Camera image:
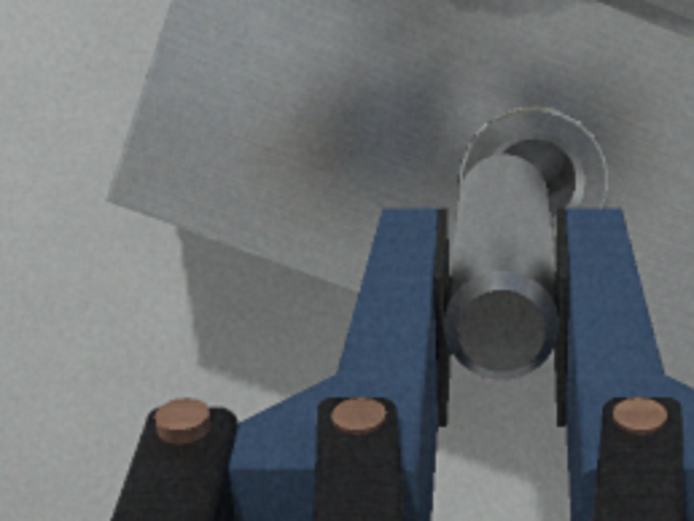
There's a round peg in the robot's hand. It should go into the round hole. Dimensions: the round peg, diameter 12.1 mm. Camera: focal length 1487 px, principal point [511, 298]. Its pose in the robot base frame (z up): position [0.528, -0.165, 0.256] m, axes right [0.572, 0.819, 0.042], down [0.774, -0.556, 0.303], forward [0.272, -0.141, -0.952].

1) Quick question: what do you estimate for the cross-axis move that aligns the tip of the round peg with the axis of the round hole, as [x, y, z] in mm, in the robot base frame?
[2.7, 3.7, 0.0]
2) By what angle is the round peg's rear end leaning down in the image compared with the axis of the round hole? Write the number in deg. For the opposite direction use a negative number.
1.1
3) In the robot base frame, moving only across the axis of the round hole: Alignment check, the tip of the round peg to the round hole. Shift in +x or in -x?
+x
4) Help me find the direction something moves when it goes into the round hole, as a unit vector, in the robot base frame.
[0.00, 0.00, -1.00]
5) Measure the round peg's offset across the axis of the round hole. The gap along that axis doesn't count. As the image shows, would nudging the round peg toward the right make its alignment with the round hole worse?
No
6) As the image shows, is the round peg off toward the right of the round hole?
No
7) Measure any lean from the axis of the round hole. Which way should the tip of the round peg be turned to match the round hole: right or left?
Left
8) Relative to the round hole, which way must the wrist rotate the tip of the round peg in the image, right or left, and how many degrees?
Left, 2.4 degrees
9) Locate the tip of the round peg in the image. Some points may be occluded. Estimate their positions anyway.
[504, 194]
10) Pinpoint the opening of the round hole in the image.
[534, 182]
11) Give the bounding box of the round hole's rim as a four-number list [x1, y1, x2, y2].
[491, 140, 576, 224]
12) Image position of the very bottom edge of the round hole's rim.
[533, 224]
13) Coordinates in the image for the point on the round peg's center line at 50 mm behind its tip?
[501, 314]
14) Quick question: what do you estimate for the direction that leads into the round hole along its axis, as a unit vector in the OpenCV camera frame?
[-0.04, -0.30, 0.95]
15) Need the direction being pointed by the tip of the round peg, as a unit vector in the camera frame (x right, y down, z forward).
[0.00, -0.32, 0.95]
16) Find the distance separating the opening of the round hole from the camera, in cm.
21.4 cm
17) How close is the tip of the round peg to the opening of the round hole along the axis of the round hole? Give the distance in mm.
Hard to tell when looking along the axis: probably 0 to 11 mm. A side view would help.
